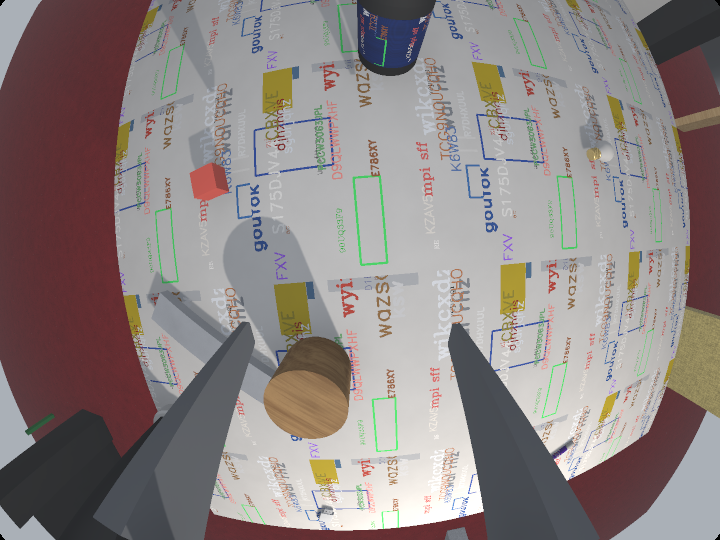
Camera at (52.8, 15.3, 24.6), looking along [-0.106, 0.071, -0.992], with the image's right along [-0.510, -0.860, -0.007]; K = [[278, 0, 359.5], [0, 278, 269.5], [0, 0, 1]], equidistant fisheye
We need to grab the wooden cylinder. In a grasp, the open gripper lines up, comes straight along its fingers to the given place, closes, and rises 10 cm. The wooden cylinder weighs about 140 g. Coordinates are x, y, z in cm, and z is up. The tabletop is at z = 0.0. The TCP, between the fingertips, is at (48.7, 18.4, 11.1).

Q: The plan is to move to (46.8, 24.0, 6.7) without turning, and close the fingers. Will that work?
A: No

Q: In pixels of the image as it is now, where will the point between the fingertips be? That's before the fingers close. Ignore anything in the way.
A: (300, 369)

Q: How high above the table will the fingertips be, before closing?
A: 6.7 cm

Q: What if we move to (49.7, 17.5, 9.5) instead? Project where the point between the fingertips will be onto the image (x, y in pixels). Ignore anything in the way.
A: (356, 303)

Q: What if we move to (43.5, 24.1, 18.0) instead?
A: (296, 531)
